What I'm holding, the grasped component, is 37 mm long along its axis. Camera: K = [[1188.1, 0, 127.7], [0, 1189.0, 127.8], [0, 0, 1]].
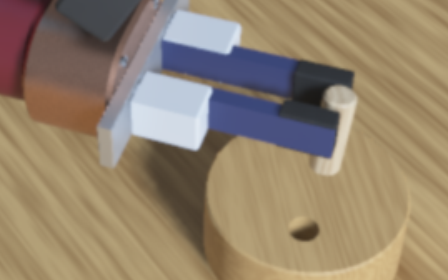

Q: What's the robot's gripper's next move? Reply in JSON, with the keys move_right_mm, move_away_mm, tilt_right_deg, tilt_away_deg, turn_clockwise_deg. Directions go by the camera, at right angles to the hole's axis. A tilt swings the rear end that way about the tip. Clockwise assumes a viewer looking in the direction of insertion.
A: {"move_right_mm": -4.9, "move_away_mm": -2.7, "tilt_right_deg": -5, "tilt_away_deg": -5, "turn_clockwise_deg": 0}
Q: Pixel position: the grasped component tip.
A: (323, 165)
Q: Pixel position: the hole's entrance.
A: (303, 229)
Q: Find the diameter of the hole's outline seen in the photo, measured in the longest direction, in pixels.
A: 32 px
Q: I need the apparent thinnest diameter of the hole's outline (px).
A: 25 px
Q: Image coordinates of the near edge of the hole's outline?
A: (302, 241)
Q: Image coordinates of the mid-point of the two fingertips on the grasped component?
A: (343, 115)
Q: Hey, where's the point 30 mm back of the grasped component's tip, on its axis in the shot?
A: (337, 108)
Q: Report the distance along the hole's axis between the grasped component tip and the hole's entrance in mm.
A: 37.4 mm
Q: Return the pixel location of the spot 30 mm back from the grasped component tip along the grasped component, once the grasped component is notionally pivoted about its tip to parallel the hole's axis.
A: (330, 112)
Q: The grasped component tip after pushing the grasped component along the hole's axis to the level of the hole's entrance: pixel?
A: (316, 225)
